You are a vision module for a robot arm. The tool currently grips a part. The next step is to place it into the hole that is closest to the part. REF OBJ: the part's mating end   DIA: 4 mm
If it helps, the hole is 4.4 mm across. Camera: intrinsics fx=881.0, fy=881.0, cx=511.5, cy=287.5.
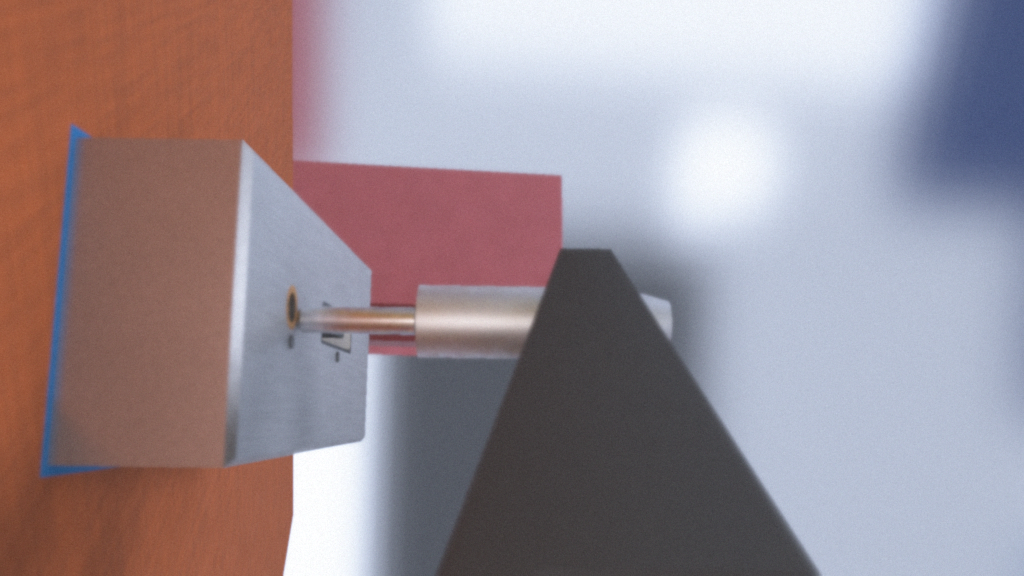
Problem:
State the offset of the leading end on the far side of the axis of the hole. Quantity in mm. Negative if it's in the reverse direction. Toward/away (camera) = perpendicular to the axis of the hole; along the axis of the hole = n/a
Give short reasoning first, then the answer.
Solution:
Leading end at (299, 319), hole at (291, 307)
Gap along the axis ≈ 0.2 mm
Pushed straight in, it lands at (298, 319)
Its miss has a component of 6.4 px to the far side
Scale that way ≈ 1.67 px/mm
Offset = 6.4 / 1.67 = 3.8 mm
Answer: 3.8

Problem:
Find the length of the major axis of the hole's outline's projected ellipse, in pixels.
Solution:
30 px

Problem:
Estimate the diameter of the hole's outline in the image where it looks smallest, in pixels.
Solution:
8 px

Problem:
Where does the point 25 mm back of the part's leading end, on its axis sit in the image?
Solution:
(466, 321)

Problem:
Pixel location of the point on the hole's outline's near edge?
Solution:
(288, 307)

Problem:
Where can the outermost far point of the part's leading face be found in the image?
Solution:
(301, 319)

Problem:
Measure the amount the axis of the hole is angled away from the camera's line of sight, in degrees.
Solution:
76 degrees

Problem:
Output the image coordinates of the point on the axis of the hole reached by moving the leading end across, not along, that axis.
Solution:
(292, 307)
